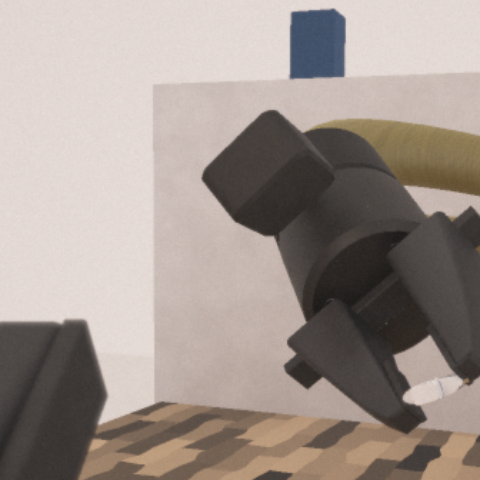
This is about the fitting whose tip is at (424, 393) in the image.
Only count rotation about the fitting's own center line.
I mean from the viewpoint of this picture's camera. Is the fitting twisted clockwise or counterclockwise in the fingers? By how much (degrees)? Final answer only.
clockwise, 23 degrees
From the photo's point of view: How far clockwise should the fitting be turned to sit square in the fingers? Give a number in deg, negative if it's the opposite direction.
-23
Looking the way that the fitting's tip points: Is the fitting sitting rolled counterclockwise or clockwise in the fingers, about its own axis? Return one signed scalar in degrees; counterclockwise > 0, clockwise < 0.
23
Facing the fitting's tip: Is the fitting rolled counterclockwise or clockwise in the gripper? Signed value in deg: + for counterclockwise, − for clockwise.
-23
